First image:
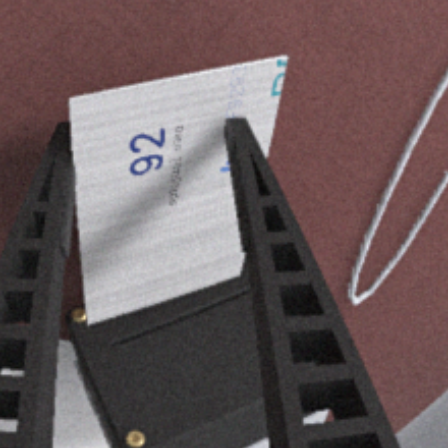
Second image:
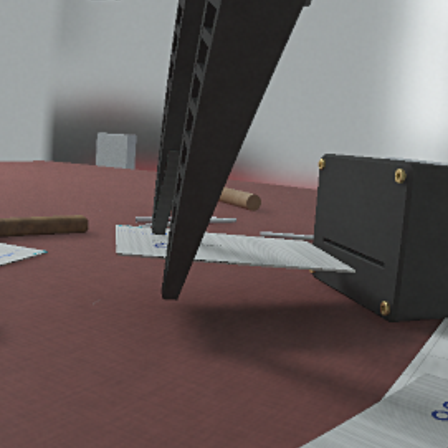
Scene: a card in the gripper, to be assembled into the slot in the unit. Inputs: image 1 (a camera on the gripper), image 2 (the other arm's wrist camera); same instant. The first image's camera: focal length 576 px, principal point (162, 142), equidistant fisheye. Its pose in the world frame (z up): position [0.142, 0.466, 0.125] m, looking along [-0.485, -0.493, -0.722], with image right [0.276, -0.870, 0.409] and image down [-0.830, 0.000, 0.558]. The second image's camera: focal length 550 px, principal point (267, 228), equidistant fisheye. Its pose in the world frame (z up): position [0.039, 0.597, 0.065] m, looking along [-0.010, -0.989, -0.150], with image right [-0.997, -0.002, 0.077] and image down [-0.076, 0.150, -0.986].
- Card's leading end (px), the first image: (166, 299)
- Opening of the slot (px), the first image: (184, 316)
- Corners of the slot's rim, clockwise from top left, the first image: (112, 341), (249, 287), (251, 290), (114, 345)
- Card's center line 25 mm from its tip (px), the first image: (170, 251)
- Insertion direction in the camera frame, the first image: [0.04, 0.78, 0.62]
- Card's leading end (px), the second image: (328, 255)
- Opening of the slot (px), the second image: (350, 251)
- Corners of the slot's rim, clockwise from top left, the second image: (324, 239), (382, 263), (381, 267), (324, 241)
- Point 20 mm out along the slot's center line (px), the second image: (308, 251)
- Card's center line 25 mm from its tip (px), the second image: (270, 250)
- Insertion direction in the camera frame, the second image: [0.94, 0.02, 0.35]
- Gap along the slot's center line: 14 mm
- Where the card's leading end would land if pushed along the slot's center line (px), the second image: (357, 255)
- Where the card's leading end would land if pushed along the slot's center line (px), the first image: (167, 322)
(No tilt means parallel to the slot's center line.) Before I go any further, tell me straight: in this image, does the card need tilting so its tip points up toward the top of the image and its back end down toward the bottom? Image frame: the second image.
Yes
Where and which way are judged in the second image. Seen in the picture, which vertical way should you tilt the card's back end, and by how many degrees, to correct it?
Down, 3.9°
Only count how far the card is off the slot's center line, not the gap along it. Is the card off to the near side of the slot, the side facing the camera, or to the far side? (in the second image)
near
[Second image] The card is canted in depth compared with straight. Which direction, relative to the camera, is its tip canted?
Toward the camera
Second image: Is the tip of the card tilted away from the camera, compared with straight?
No
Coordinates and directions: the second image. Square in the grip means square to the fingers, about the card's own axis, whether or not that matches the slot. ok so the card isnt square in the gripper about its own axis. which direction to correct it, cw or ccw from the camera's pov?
cw
